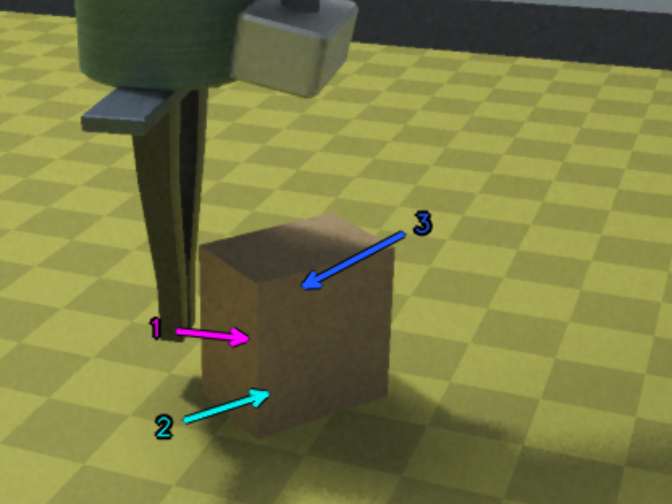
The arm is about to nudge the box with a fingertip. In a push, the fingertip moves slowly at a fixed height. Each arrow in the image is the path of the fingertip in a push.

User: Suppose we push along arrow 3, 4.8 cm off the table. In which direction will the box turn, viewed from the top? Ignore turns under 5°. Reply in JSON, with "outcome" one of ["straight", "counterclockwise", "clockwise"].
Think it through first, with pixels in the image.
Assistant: The push goes from (402, 234) to (304, 285).
In the image, it goes mostly left.
The center of mass is at (295, 322). Projected to the push's height, it's at (295, 290).
The push's line passes through the center of mass.
Pushing left, through the center of mass, slides it with almost no turn.
Answer: {"outcome": "straight"}
